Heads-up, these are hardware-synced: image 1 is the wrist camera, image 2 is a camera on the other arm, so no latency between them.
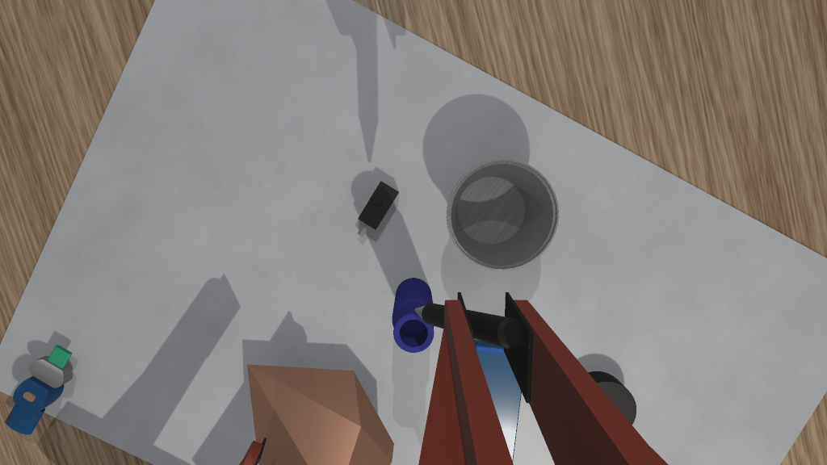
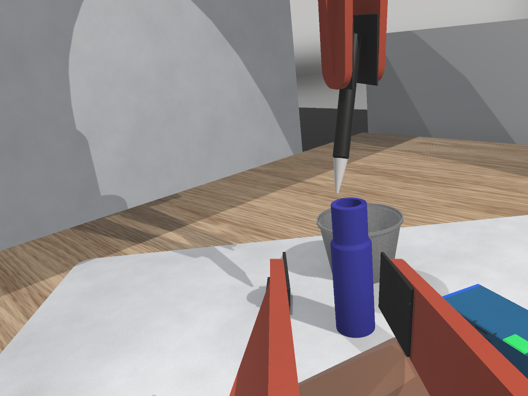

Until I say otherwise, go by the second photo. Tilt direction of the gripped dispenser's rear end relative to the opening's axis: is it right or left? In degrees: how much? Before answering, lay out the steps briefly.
Tip at (337,193)
50 mm back along its center line: (346,104)
If it were straight, that would be at (331,103)
The difference has a component of 14.8 px right
At about 1.85 px/mm, that's 14.8 / 1.85 = 8.0 mm
Its rear end leans asin(8.0 / 50) = 9° that way, so its tip points left
Final answer: 9° right
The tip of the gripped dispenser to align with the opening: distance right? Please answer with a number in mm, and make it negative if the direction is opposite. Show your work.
Tip at (337,193), opening at (348,203)
Gap along the axis ≈ 2.5 mm
Pushed straight in, it lands at (337,197)
Its miss has a component of 11.0 px left
Scale that way ≈ 1.83 px/mm
Offset = 11.0 / 1.83 = 6.0 mm
Final answer: 6.0
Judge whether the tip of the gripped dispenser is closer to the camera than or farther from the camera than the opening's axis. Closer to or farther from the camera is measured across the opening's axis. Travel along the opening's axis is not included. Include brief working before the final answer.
The second photo: tip at (337,193), opening at (348,203)
The first photo: tip at (416,310), opening at (413,333)
Let g be the gap along the axis, d the offset away from the second photo's camera, and s the offset to the right in the second photo
s ≈ -6.0 mm
In the second photo it looks 5.9 mm out along the axis: 0.94 g + 0.33 d = 5.9
In the first photo it looks -10.7 mm out along the axis: 0.3 g - 0.77 d + 0.56 s = -10.7
Solving: g = 2.6 mm, d = 10.5 mm
Final answer: farther
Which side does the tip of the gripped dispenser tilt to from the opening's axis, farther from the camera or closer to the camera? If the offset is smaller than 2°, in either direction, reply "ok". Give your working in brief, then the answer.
If it were straight, the gripped dispenser would be seen about 72° from end-on
It's seen about 91° from end-on
Its rear end leans 91 - 72 = 19° farther from the camera, so its tip points closer to the camera
Final answer: closer
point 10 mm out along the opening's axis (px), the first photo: (413,340)
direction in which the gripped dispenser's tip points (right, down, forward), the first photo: [-0.32, 0.07, 0.95]
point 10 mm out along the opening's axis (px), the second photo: (347,185)
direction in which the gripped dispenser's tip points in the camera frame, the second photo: [-0.10, 0.99, 0.01]
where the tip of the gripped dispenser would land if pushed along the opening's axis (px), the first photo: (416,308)
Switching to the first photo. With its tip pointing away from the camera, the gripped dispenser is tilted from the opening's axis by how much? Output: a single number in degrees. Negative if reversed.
10
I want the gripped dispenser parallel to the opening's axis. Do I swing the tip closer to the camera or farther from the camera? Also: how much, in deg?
10° closer
